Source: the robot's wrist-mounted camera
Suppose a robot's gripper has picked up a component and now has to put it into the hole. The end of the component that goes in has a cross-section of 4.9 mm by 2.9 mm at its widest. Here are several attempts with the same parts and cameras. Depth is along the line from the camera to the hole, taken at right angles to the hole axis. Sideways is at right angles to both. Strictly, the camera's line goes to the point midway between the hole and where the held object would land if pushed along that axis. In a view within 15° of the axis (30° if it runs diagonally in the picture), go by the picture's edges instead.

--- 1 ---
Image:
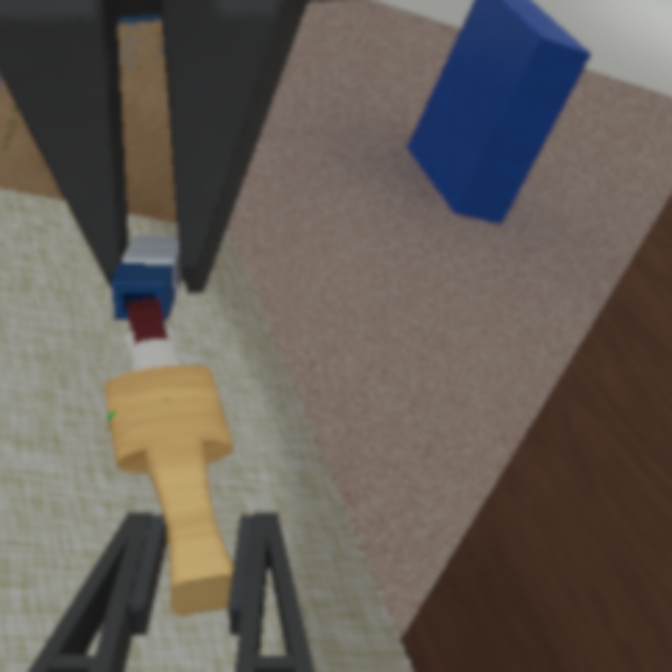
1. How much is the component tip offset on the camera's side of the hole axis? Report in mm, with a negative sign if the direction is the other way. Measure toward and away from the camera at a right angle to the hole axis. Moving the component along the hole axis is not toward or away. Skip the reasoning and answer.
1.4

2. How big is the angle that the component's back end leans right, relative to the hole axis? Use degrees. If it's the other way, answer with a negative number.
17

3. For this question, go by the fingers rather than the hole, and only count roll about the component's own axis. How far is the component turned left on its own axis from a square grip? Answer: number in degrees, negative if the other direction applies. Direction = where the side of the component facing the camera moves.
-1
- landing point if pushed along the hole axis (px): (148, 296)

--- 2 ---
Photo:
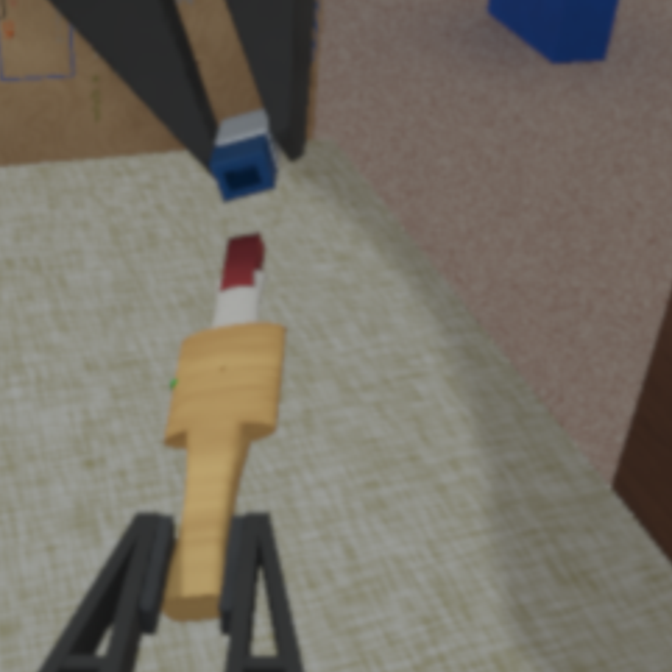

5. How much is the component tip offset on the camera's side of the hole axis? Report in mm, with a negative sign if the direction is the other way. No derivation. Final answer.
-4.6

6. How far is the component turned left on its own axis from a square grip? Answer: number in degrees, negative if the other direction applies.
15
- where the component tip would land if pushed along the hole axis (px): (252, 209)

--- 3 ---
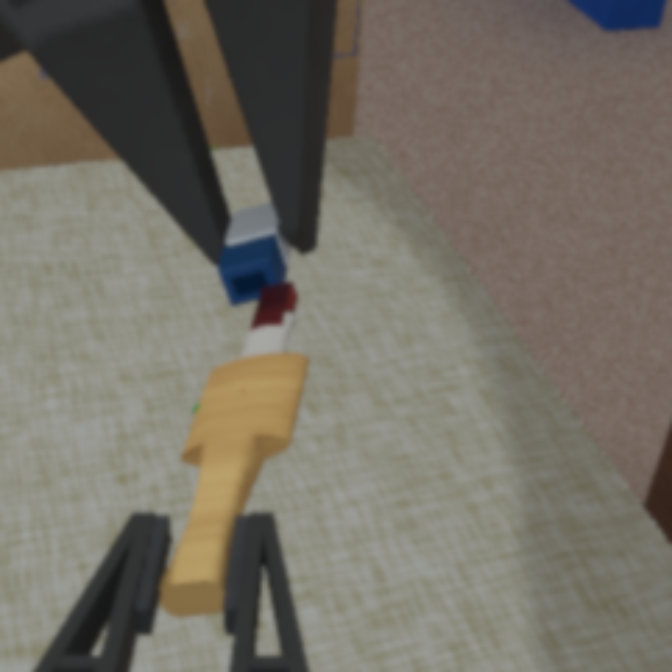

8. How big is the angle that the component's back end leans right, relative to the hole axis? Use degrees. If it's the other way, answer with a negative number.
-3

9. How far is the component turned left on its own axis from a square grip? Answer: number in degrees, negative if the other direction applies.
17
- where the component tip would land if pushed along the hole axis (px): (281, 286)

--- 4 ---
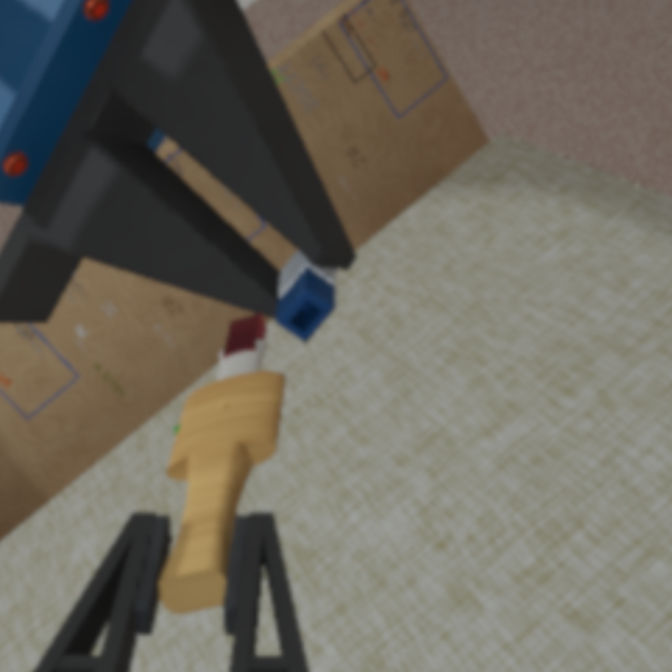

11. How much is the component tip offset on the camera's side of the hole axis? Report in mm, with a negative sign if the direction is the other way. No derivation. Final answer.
5.3

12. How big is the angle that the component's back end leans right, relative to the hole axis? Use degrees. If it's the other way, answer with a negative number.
-1

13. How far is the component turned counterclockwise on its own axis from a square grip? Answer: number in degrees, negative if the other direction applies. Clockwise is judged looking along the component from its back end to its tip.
18
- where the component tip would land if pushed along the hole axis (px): (256, 281)

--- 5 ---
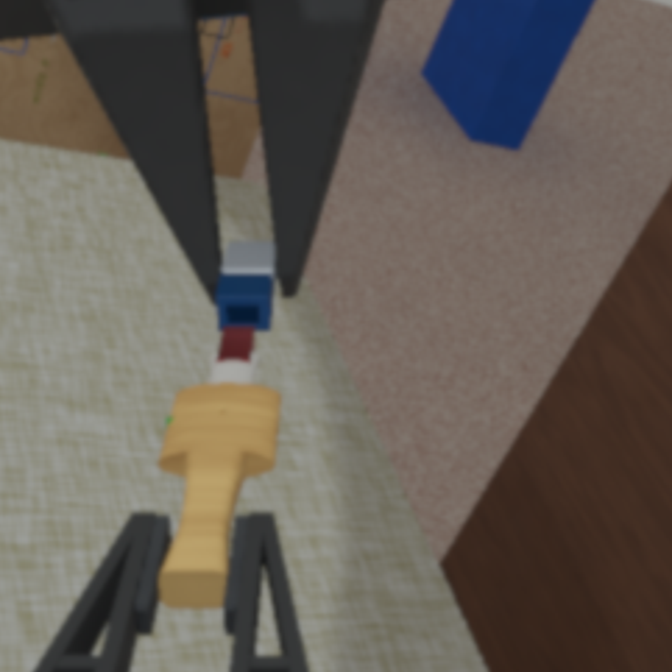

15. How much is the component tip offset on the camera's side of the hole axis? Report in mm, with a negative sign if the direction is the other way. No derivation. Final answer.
0.0

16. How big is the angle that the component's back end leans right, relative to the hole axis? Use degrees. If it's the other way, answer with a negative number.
0

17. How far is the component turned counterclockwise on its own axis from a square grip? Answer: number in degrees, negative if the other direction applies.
0
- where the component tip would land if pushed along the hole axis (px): (243, 314)

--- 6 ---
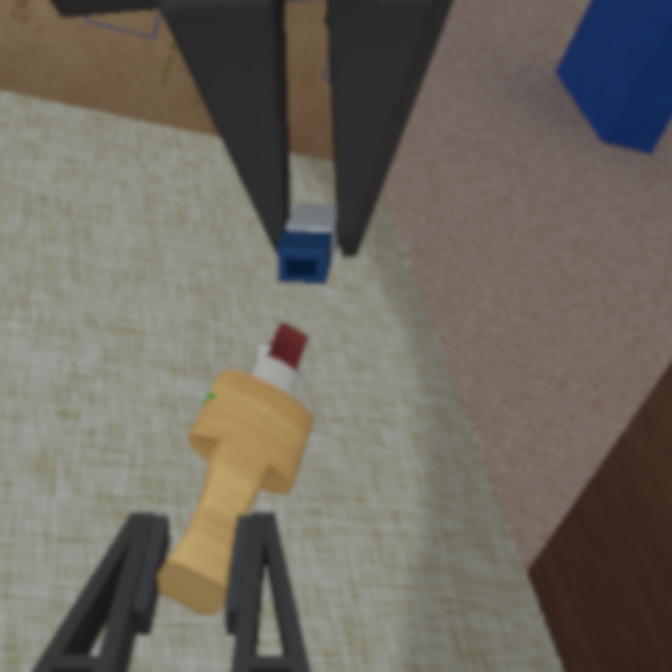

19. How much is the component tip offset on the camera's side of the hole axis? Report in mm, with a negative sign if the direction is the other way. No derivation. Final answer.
1.2

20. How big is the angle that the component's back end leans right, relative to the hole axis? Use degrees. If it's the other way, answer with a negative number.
-1

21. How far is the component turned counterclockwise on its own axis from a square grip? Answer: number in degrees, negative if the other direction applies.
-29
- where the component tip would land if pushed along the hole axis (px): (315, 266)

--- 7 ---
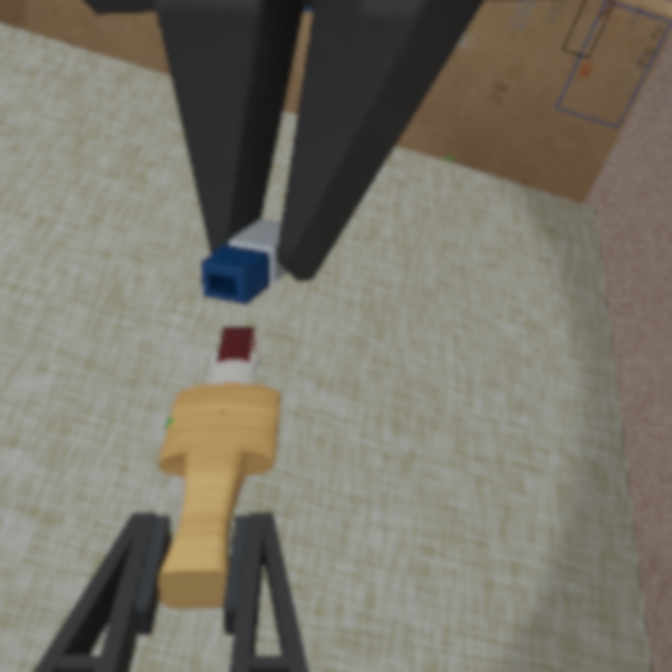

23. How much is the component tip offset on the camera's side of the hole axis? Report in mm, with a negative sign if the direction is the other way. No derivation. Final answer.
6.1

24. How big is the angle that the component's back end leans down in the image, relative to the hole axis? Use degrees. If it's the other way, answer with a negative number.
16
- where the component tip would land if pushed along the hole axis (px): (276, 303)

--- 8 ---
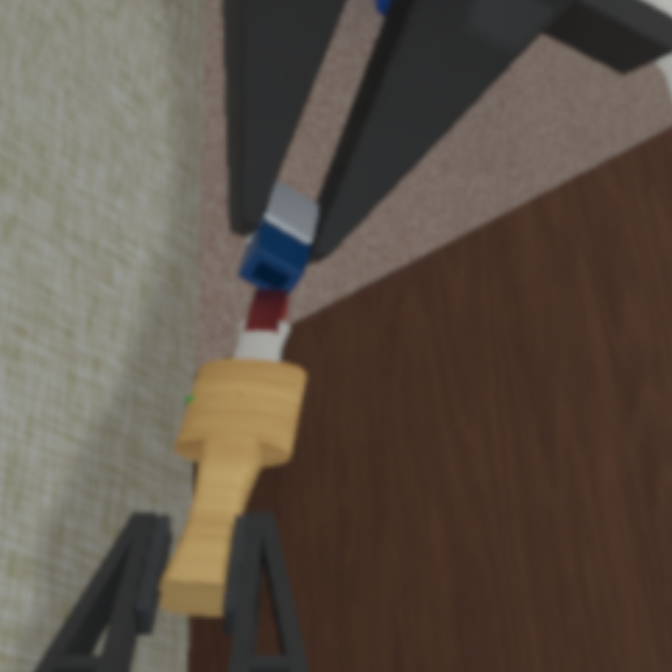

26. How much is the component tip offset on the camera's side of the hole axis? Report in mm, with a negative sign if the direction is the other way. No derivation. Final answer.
-0.6

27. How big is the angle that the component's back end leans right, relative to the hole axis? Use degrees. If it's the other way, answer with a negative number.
0

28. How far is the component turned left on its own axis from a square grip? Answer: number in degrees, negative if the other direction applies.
0
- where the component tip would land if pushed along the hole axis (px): (275, 281)
